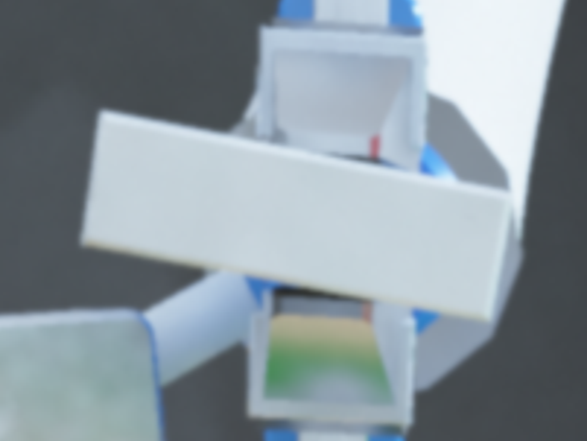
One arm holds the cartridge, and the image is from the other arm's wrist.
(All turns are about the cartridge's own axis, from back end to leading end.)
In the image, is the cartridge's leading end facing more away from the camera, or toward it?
toward

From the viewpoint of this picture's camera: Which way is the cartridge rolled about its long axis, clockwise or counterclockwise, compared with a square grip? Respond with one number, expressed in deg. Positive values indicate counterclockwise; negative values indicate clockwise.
-7

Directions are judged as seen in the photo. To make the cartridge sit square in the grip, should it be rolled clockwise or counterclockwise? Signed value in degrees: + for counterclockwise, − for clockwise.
7
